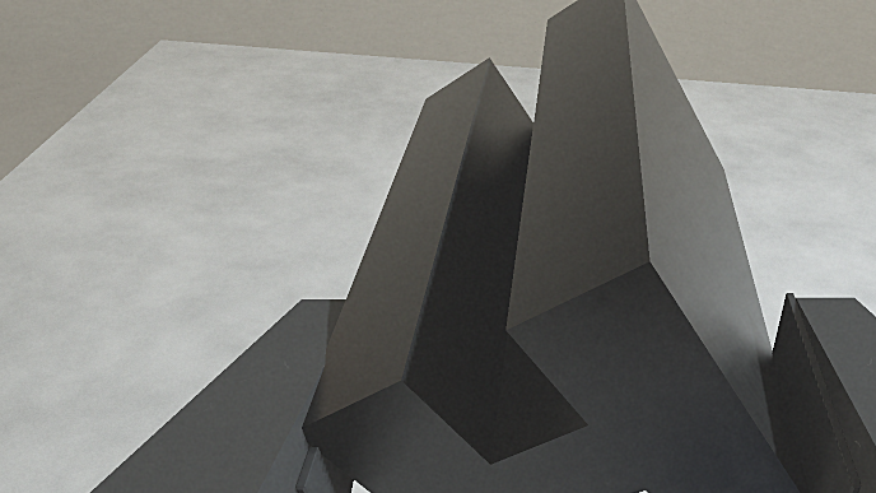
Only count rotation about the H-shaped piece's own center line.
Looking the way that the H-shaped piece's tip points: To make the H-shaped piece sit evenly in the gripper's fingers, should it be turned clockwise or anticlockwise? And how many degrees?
31.2° clockwise
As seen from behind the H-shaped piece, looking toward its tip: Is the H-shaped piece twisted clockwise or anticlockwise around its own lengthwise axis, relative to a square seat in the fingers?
anticlockwise
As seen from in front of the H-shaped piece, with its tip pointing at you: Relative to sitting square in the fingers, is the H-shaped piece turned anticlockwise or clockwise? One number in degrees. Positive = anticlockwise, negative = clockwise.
-31.2
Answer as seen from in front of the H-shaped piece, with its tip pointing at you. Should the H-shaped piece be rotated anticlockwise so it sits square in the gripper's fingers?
yes
